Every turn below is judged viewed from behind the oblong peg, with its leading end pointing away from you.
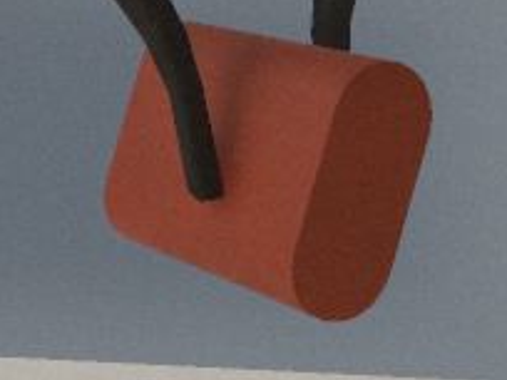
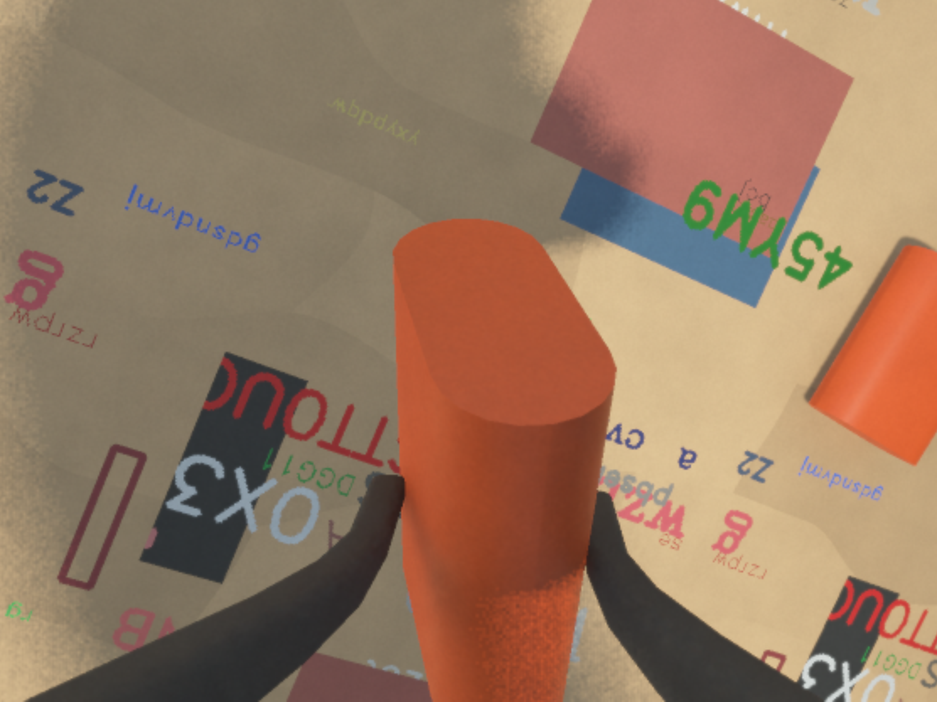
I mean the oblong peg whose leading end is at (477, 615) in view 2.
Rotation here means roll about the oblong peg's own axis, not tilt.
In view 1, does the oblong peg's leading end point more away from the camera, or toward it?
toward
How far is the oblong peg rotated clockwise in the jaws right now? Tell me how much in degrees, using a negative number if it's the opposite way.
-18
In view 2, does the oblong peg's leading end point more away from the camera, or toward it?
away
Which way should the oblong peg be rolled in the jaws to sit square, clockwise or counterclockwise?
clockwise
